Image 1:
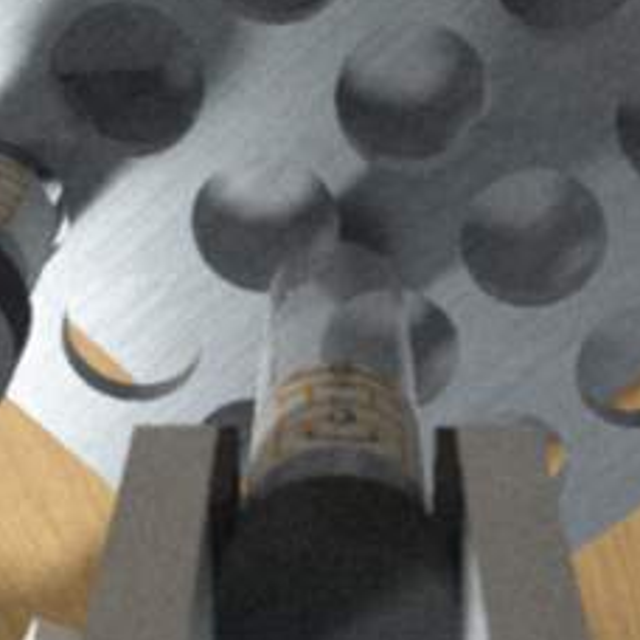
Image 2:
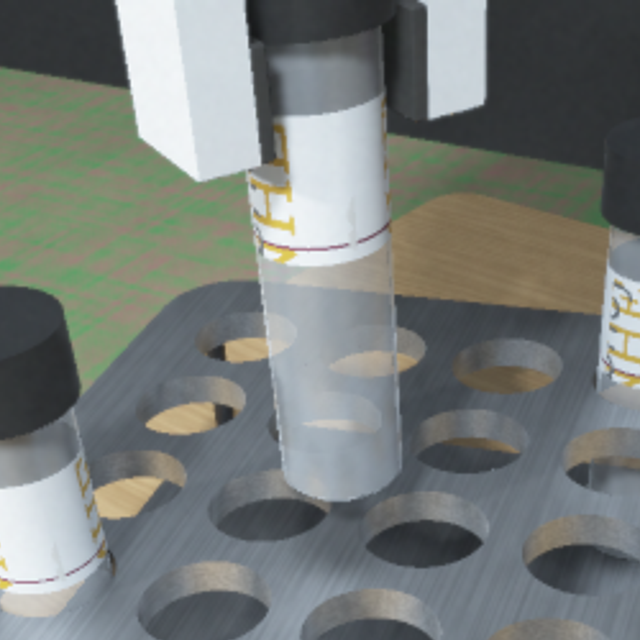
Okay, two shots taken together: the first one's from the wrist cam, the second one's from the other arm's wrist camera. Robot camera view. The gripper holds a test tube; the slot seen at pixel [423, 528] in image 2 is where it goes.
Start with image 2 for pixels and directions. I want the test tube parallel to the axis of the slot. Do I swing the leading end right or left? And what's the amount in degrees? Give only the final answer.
Left, 1 degree
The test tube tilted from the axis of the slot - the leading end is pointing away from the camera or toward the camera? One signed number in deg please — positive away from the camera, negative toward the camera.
-1
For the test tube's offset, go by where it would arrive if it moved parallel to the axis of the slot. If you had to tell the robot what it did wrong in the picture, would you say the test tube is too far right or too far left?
I'd say it's too far left.
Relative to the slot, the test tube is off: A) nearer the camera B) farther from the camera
B
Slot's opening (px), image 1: [389, 353]
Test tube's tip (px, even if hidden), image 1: [336, 303]
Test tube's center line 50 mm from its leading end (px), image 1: [336, 470]
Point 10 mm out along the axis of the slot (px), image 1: [391, 383]
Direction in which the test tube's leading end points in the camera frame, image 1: [0.00, -0.50, 0.87]
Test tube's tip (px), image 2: [343, 470]
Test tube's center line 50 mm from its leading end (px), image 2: [318, 181]
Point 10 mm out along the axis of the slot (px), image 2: [422, 480]
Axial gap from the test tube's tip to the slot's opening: 8.2 mm
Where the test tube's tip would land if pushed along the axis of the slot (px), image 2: [346, 509]
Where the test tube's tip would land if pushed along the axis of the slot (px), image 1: [336, 281]
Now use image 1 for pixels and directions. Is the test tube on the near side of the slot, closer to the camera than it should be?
Yes
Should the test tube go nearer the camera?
No
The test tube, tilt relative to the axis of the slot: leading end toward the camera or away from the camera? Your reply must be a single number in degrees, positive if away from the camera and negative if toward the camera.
1
